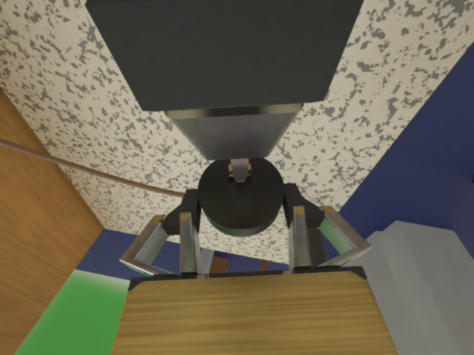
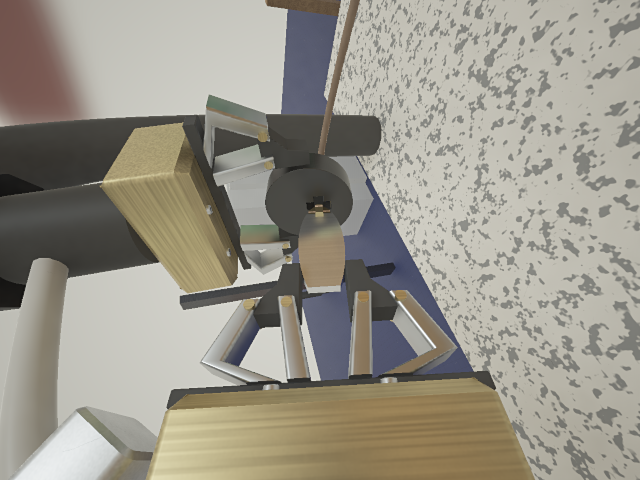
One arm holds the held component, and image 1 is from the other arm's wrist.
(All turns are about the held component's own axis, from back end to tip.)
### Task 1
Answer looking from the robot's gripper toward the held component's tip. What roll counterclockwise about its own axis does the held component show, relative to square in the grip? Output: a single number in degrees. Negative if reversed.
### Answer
0

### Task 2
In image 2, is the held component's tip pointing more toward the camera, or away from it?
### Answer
Away
